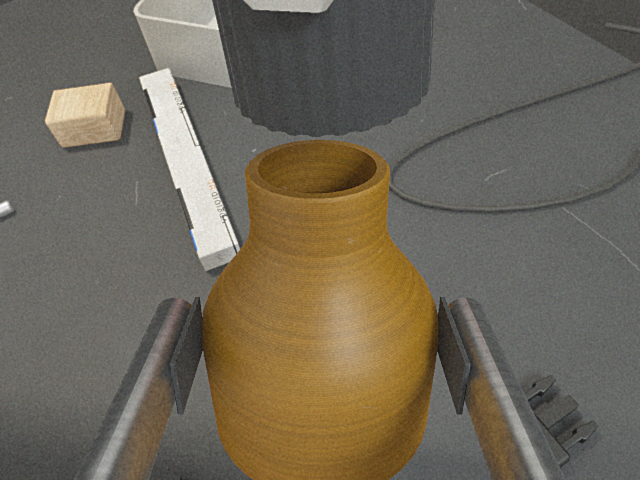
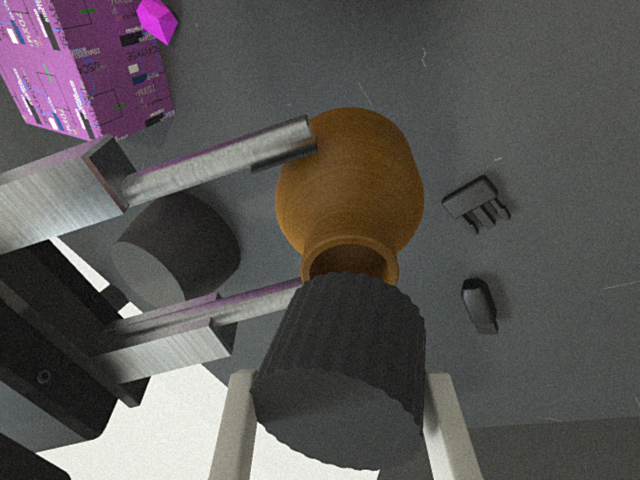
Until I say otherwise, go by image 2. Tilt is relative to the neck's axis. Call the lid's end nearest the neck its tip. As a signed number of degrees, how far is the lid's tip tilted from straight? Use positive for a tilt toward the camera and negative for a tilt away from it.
-1.8°
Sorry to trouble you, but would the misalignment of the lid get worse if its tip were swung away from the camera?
Yes
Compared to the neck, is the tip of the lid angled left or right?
Right.
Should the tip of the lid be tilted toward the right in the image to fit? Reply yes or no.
no
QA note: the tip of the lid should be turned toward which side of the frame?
Left
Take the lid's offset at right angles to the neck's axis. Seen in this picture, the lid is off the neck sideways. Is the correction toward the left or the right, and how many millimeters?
Toward the left, 0.9 mm
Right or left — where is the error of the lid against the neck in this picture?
Right
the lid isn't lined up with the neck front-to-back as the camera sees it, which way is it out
back, away from the camera
